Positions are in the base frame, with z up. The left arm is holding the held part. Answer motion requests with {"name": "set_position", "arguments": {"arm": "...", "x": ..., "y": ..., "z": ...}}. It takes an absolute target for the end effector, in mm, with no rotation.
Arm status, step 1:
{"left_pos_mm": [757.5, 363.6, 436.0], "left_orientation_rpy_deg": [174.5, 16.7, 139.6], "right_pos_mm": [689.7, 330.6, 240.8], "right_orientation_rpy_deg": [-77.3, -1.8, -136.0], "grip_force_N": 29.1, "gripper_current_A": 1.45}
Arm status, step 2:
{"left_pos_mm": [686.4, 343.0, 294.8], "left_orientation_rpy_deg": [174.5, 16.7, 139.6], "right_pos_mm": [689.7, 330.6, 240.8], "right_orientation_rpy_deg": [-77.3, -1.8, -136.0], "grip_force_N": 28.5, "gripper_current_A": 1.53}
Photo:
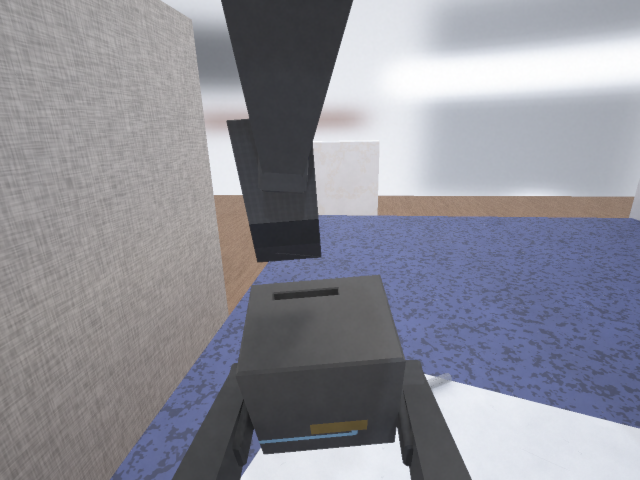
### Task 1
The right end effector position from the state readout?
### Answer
[689.7, 330.6, 240.8]
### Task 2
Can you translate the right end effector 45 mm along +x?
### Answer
{"name": "set_position", "arguments": {"arm": "right", "x": 734.7, "y": 330.6, "z": 240.8}}
